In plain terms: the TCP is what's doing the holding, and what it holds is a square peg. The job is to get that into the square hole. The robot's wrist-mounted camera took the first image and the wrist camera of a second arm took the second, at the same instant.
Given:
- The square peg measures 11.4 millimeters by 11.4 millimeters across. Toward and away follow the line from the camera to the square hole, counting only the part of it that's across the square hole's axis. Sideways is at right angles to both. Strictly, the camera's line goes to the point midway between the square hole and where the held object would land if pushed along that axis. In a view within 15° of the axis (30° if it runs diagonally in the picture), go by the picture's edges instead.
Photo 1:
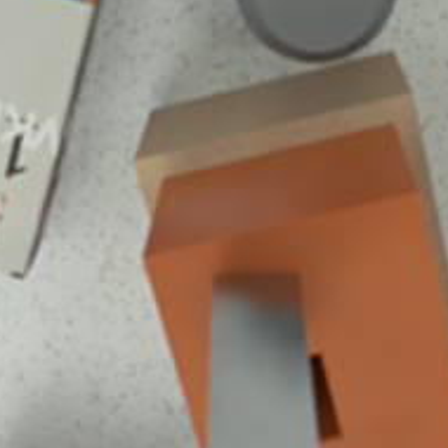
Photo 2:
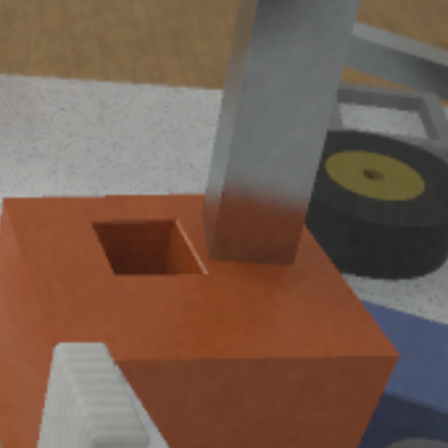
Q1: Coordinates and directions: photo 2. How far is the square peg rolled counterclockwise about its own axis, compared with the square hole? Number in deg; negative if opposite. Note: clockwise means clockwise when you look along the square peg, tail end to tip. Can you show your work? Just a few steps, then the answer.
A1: Across its tip, its midline runs from (205, 236) to (286, 241)
Matched to the square hole, that would run from (207, 241) to (284, 235)
So it's rolled about 14° clockwise
Answer: -14

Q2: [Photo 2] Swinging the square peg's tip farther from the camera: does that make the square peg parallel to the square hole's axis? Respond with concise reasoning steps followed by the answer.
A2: Tip at (245, 238)
30 mm back along its center line: (282, 63)
If it were straight, that would be at (300, 61)
The difference has a component of 4.0 px closer to the camera
At about 3.23 px/mm, that's 4.0 / 3.23 = 1.2 mm
Its tail end leans asin(1.2 / 30) = 2° that way, so its tip points farther from the camera
Answer: No

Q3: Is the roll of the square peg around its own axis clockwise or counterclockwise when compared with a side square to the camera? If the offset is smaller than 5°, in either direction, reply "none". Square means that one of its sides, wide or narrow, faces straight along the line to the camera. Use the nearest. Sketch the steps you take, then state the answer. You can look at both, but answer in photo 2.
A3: Across its tip, its midline runs from (205, 236) to (286, 241)
Square to the camera, that would run from (205, 230) to (287, 246)
So it's rolled about 14° counterclockwise
Answer: Counterclockwise

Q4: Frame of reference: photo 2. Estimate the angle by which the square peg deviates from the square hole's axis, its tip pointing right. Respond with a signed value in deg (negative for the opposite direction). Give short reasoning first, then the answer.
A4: Tip at (245, 238)
30 mm back along its center line: (282, 63)
If it were straight, that would be at (300, 61)
The difference has a component of 17.4 px left
At about 8.27 px/mm, that's 17.4 / 8.27 = 2.1 mm
Its tail end leans asin(2.1 / 30) = 4° that way, so its tip points right
Answer: 4

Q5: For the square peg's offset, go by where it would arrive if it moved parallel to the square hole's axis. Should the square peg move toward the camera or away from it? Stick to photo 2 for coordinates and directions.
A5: toward
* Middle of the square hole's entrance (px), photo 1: (285, 406)
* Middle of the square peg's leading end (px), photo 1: (256, 311)
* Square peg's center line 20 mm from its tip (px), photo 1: (259, 386)
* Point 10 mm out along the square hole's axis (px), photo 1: (286, 440)
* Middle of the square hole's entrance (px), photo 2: (146, 245)
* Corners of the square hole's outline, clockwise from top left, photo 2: (92, 221), (175, 219), (205, 272), (116, 274)
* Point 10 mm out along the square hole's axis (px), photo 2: (159, 192)
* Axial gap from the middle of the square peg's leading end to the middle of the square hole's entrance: 0.7 mm
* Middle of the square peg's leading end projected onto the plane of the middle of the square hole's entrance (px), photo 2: (244, 242)
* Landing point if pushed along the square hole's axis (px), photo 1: (256, 309)

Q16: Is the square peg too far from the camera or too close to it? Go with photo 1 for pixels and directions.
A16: Too close to the camera, by 14.4 mm.

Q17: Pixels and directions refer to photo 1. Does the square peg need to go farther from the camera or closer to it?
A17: Farther from the camera, by 14.4 mm.
